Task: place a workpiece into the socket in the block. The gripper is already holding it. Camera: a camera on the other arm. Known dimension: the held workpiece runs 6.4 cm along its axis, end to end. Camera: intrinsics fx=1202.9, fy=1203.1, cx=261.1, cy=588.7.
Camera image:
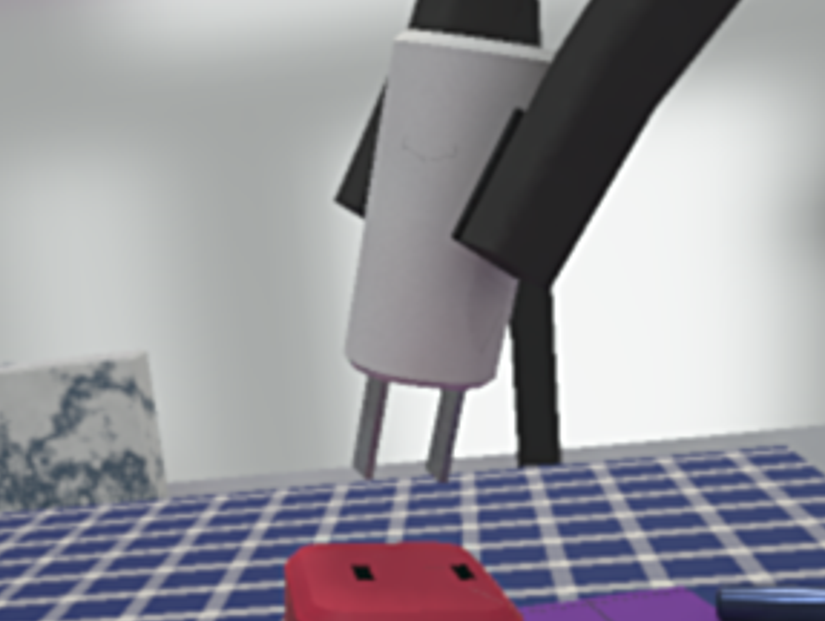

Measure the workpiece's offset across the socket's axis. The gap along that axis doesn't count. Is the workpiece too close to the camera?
No.

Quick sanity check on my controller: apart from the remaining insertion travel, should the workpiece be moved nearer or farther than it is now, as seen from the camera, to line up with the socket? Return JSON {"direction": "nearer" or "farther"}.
{"direction": "nearer"}

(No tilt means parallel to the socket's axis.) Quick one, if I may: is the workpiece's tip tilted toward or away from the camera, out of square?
Away

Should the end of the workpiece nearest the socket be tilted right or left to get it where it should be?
right

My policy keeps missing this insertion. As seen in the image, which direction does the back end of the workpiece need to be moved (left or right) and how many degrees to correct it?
Left, 8 degrees

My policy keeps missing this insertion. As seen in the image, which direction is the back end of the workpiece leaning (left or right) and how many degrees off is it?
Right, 8 degrees

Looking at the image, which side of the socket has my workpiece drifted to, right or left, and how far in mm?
Left, 2.5 mm
